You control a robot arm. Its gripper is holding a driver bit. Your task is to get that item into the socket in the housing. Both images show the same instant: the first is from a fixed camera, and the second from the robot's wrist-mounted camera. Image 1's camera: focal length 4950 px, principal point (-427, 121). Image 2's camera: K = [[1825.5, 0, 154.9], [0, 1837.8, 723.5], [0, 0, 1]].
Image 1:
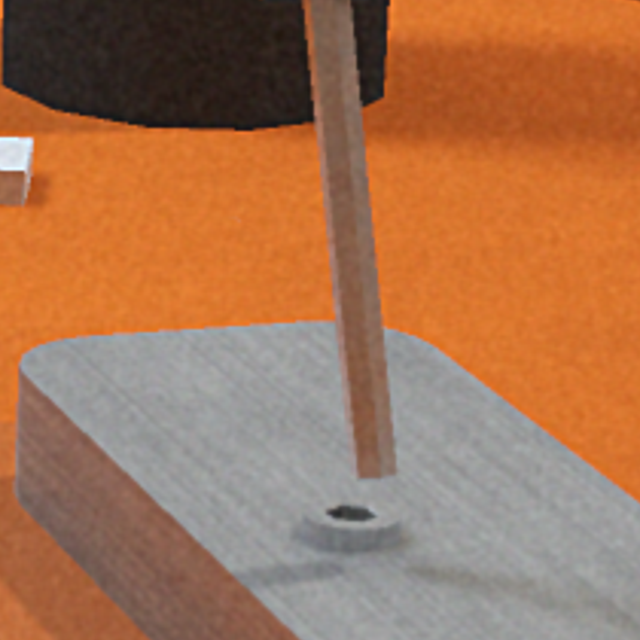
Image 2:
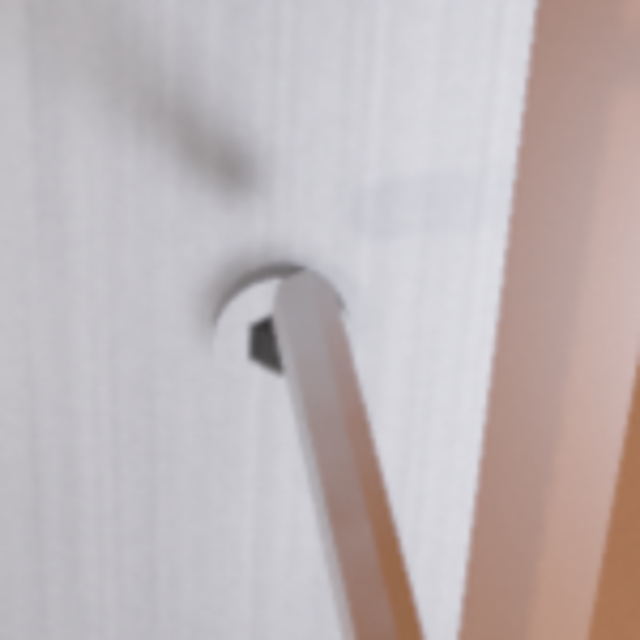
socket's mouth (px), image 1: (351, 512)
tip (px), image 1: (374, 476)
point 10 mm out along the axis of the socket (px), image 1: (358, 401)
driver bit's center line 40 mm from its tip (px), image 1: (327, 9)
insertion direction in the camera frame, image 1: [-0.01, 0.96, 0.27]
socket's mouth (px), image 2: (282, 342)
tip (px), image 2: (302, 295)
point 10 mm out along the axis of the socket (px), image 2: (290, 425)
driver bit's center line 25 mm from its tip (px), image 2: (375, 606)
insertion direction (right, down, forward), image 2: [0.00, -0.64, 0.77]
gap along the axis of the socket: 5.3 mm
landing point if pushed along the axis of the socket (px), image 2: (297, 254)
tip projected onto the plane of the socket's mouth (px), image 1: (370, 536)

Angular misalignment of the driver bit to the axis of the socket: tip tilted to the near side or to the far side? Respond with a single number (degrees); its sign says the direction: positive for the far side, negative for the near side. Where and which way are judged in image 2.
-10

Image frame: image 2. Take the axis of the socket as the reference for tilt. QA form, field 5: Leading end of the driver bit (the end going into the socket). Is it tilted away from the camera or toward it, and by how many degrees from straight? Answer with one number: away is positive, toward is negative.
-10°

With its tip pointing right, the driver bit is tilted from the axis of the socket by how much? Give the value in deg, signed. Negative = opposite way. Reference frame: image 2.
-4

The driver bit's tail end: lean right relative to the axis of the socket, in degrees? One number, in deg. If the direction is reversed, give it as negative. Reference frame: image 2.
4

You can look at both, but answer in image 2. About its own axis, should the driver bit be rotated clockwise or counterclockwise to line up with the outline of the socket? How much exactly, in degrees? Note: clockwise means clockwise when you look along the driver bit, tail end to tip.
counterclockwise, 5°

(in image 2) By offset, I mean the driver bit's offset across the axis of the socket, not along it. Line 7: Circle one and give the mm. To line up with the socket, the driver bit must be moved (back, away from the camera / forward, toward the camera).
Back, away from the camera, 5.7 mm

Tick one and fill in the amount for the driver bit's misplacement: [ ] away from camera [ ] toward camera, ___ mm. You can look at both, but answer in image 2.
Toward camera, 5.7 mm

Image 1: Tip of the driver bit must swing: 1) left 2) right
1

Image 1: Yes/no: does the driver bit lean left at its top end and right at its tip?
yes
